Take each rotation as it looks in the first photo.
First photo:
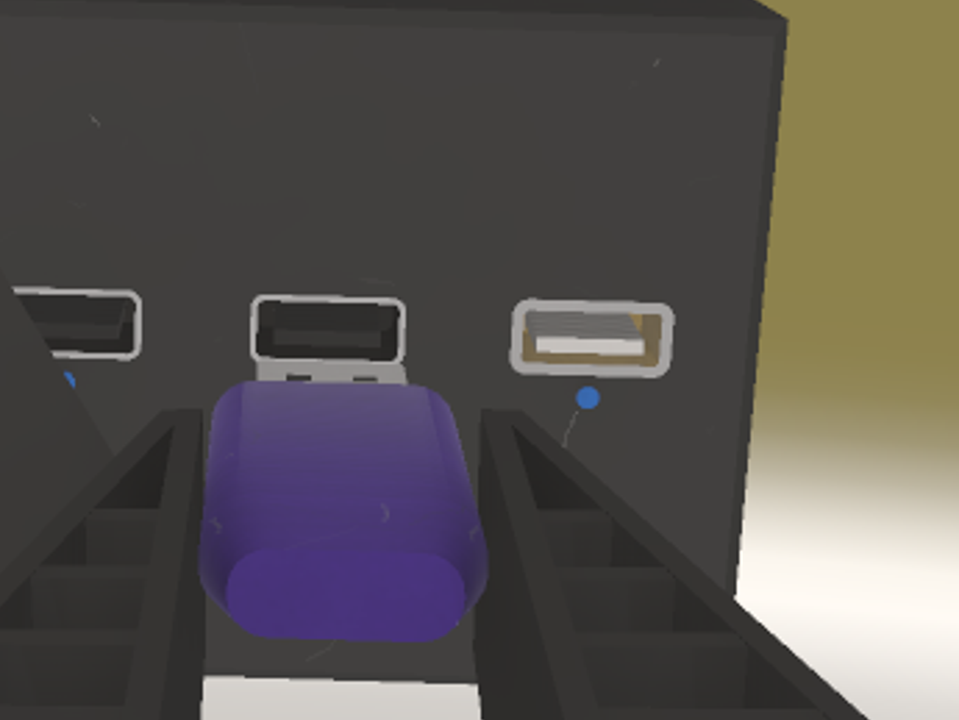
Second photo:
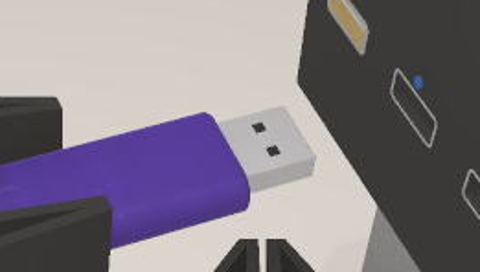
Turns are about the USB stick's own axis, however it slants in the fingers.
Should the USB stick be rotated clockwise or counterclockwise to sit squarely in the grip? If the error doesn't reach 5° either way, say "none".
none
